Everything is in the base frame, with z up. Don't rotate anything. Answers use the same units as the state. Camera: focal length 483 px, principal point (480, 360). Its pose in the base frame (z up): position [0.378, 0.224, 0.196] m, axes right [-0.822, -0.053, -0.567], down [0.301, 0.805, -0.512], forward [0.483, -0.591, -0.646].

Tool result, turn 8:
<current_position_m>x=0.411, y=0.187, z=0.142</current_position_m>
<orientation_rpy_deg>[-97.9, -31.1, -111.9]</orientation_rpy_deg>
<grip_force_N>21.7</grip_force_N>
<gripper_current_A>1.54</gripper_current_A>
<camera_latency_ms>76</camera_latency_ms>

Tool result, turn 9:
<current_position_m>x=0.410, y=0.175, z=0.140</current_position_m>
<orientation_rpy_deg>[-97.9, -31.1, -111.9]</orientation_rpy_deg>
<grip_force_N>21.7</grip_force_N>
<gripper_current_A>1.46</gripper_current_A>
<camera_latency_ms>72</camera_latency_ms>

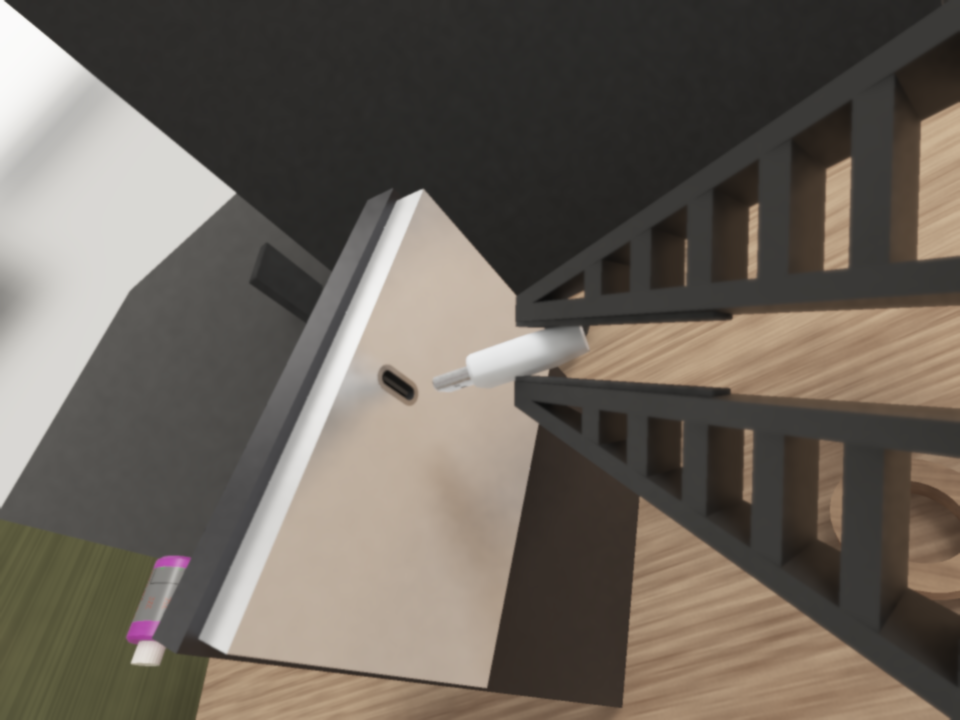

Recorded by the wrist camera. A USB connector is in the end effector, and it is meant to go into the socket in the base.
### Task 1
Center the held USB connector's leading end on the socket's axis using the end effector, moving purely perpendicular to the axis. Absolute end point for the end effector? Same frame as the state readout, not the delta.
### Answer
x=0.410, y=0.175, z=0.141
